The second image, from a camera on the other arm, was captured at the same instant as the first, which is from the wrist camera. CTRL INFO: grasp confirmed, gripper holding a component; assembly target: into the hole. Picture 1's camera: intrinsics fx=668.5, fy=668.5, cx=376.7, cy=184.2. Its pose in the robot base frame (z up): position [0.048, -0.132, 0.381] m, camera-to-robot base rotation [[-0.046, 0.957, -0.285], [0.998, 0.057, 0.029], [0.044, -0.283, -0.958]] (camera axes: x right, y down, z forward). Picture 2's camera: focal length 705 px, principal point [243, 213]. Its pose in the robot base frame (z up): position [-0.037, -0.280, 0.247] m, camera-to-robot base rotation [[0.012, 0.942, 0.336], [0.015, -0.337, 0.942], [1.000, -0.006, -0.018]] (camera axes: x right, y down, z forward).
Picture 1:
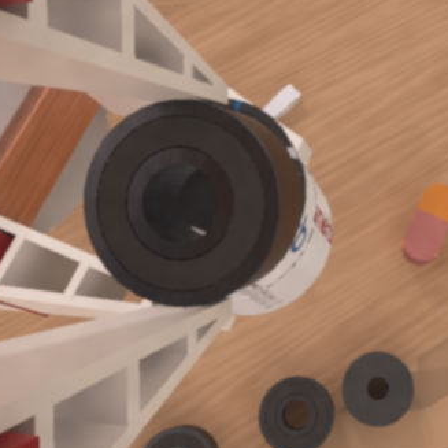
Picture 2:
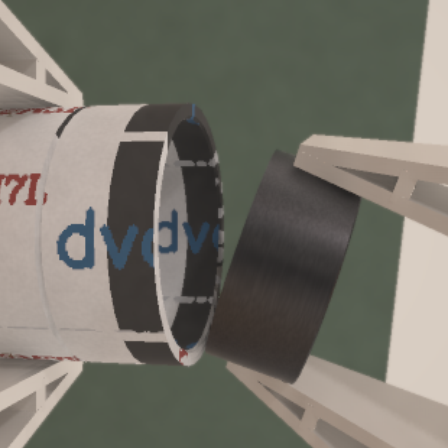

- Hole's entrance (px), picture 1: [201, 186]
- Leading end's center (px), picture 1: [212, 200]
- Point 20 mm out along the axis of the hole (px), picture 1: [163, 152]
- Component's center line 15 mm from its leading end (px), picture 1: [182, 203]
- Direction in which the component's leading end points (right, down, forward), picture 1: [0.13, -0.01, 0.99]
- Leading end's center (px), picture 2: [242, 250]
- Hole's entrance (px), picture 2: [195, 233]
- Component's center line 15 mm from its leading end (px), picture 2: [321, 278]
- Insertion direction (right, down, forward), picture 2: [-0.98, 0.00, 0.20]
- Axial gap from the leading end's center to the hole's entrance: 6.8 mm
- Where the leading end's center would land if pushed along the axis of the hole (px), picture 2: [205, 250]
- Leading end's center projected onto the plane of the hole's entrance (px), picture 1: [223, 210]

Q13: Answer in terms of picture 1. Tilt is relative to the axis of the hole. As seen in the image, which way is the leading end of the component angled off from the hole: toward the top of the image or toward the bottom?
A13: top

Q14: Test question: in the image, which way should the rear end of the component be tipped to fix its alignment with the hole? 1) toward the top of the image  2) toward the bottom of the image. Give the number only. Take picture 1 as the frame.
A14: 1

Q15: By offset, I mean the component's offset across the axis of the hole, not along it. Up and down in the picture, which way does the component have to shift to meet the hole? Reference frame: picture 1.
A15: Up

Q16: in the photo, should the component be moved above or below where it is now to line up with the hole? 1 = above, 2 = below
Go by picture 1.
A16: 1

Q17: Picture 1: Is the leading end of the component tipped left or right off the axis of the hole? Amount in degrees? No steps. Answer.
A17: Right, 1 degree
